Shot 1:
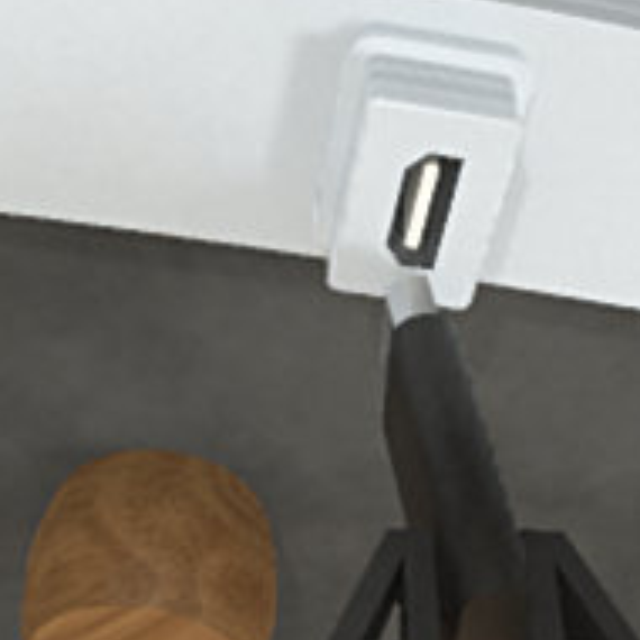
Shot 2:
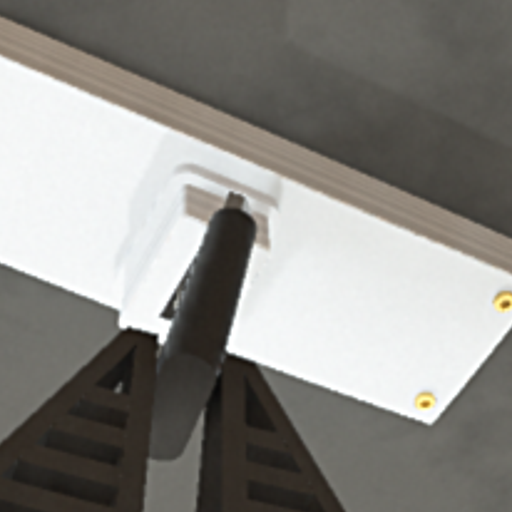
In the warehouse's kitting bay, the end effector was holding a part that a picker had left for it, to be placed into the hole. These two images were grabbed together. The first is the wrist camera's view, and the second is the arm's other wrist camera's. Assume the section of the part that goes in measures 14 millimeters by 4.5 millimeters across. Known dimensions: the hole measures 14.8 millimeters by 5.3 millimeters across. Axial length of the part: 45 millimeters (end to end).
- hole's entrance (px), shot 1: (421, 211)
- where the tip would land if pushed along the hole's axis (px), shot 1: (401, 310)
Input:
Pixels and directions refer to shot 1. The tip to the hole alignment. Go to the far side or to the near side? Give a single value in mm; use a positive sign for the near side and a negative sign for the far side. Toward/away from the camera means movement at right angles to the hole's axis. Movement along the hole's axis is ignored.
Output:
14.1
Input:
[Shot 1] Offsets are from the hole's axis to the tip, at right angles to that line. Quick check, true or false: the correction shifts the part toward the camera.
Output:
True
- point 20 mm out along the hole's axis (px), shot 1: (427, 334)
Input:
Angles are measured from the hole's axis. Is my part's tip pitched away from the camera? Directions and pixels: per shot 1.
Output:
No.
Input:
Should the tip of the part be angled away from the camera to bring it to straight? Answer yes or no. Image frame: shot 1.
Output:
yes
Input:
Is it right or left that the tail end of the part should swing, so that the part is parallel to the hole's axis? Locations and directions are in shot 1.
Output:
left
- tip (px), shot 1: (401, 320)
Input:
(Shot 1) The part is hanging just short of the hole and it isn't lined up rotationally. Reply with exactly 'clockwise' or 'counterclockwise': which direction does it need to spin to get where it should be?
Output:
clockwise
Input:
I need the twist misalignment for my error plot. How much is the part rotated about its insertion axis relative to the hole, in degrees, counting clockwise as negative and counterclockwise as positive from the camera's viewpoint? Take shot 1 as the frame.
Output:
8°
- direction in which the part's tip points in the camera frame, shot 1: [-0.09, -0.73, 0.67]
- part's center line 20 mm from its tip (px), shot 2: (207, 299)
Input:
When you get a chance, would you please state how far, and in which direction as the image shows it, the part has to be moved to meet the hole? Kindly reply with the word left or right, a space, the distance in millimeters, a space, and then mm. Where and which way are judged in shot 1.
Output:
right 2.7 mm
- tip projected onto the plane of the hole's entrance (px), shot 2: (228, 225)
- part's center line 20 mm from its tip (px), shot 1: (437, 449)
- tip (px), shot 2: (228, 230)
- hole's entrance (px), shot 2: (193, 290)
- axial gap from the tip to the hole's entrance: 1.6 mm
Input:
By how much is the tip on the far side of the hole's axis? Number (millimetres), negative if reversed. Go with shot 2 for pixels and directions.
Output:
-13.2
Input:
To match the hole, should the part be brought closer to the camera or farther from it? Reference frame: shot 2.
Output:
Farther
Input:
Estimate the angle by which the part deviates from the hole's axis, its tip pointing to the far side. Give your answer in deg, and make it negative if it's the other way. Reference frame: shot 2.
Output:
5
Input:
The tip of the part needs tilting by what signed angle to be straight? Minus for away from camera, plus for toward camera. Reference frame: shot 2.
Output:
+5°
